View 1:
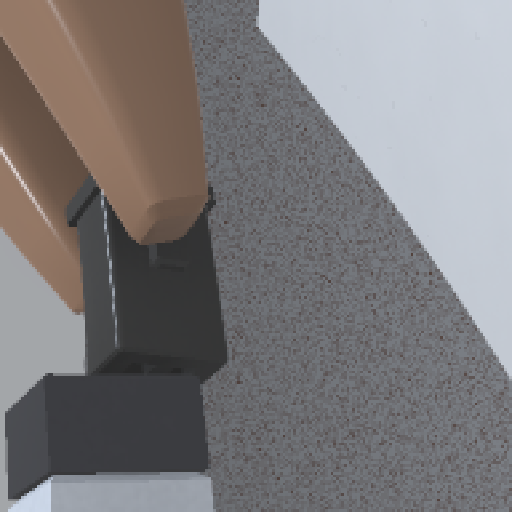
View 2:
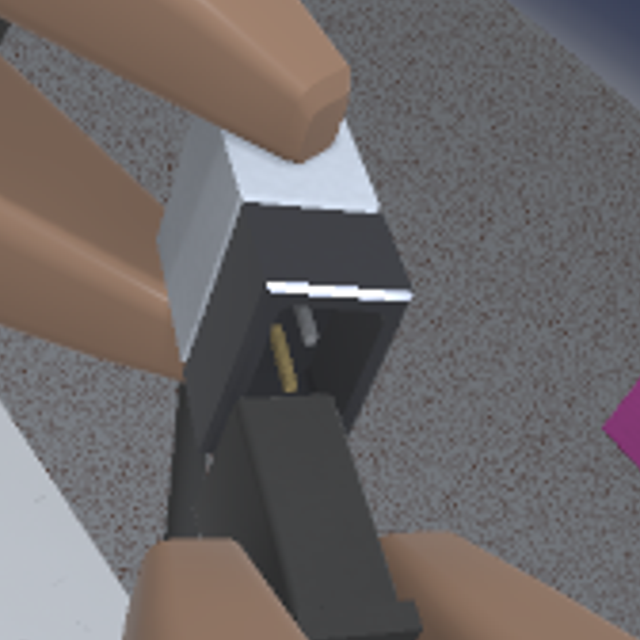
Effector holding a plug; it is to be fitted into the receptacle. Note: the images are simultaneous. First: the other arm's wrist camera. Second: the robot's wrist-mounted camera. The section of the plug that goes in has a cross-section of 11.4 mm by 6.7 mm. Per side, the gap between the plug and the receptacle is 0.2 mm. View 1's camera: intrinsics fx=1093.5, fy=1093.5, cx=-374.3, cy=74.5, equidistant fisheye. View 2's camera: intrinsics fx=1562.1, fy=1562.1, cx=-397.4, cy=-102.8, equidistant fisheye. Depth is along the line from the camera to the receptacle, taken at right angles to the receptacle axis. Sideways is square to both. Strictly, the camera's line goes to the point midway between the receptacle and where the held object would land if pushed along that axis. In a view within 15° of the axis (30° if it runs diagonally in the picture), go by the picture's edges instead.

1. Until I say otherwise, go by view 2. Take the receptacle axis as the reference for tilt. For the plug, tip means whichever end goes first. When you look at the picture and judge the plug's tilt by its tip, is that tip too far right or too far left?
The tip is too far left.
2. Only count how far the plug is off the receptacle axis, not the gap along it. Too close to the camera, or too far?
Too far.
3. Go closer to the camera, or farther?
Closer.
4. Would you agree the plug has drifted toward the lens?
No
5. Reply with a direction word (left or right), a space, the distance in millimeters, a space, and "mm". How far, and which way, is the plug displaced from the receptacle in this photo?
left 4 mm
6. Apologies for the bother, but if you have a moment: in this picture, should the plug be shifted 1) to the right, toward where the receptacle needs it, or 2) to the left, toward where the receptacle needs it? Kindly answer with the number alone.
1
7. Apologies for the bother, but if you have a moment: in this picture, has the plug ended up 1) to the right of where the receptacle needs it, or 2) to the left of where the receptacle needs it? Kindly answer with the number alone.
2
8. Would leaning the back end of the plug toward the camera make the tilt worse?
No
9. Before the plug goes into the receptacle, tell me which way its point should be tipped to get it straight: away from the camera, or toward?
Away
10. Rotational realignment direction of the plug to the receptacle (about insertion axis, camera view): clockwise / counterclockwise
clockwise
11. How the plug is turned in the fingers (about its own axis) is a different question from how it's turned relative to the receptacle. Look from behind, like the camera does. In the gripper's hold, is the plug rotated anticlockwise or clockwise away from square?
It's rotated anticlockwise by 3.3 degrees.
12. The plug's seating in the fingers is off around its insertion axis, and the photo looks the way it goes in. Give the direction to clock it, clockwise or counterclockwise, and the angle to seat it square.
clockwise, 3.3°
